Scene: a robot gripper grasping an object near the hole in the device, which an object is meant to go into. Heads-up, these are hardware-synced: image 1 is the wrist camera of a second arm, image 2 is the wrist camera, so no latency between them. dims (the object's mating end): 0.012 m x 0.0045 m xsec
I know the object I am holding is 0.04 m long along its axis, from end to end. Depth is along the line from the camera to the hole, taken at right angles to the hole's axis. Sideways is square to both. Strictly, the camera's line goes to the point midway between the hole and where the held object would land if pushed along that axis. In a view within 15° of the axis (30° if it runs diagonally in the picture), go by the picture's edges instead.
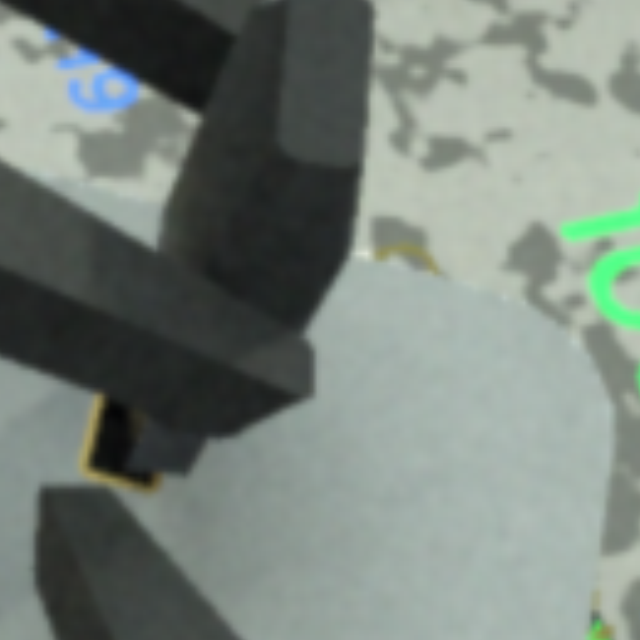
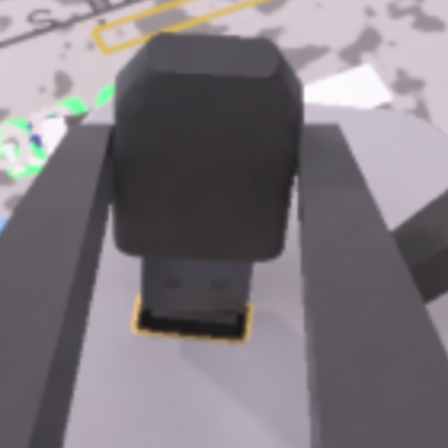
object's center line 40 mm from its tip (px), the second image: [212, 57]
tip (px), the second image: [194, 295]
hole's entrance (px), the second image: [192, 317]
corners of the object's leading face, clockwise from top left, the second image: [141, 276], [247, 280], [247, 314], [139, 310]
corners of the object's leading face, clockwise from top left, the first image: [140, 319], [203, 329], [188, 479], [124, 468]
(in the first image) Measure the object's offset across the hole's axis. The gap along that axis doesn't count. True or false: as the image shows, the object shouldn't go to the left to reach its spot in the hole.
False
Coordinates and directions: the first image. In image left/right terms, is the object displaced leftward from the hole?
No
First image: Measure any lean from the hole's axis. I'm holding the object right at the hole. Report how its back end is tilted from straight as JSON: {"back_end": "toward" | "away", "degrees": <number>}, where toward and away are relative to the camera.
{"back_end": "toward", "degrees": 4}
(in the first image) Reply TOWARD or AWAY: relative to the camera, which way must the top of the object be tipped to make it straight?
AWAY
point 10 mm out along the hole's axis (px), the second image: [189, 268]
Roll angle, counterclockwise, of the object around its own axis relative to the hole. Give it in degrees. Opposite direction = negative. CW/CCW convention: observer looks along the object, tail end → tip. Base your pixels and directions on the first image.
7
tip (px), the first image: [164, 398]
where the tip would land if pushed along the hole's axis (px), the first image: [157, 414]
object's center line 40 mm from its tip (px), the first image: [324, 77]
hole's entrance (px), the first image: [135, 407]
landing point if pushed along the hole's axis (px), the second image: [195, 306]
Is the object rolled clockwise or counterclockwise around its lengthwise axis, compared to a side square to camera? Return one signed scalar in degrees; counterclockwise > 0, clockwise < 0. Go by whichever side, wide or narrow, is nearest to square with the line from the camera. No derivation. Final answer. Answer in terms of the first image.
18
